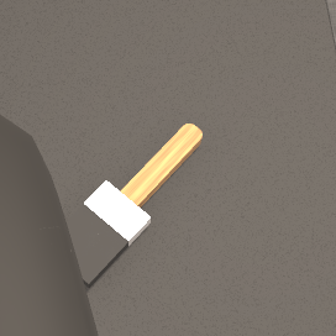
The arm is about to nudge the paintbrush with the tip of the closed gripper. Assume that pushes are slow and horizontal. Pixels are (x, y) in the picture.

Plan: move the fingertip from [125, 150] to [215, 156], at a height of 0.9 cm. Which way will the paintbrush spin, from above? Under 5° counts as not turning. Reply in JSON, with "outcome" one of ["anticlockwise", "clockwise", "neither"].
{"outcome": "clockwise"}

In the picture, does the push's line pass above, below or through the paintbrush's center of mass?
Above it
